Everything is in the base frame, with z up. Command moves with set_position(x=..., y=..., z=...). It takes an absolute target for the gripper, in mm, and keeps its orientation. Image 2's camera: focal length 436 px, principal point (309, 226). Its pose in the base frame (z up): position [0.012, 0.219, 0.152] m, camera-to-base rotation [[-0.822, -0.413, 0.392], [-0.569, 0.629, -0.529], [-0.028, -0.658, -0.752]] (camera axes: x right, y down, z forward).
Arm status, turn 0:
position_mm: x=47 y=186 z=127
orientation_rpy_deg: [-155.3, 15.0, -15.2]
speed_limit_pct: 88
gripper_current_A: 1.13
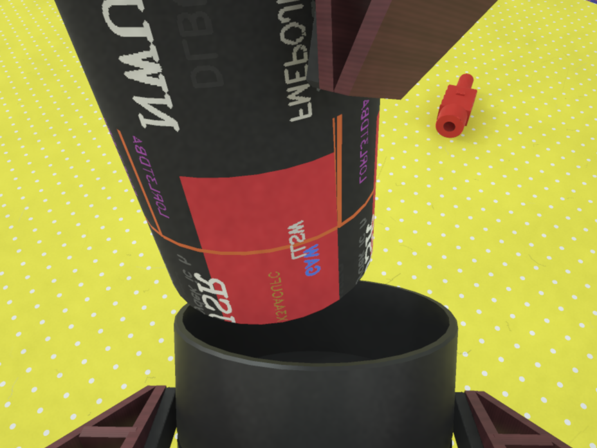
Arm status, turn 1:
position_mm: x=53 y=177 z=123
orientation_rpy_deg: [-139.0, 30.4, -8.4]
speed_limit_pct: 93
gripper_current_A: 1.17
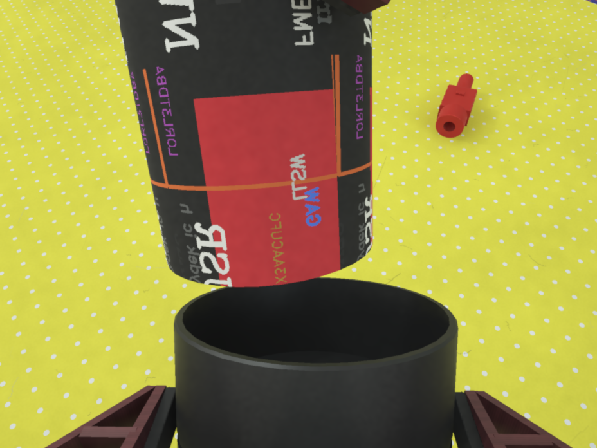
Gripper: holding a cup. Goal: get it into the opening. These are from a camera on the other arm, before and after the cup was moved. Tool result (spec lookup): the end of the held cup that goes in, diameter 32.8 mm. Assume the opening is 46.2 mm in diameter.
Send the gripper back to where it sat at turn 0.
set_position(x=47, y=186, z=127)
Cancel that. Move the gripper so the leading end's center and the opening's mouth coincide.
set_position(x=45, y=176, z=109)
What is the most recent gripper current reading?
1.17 A
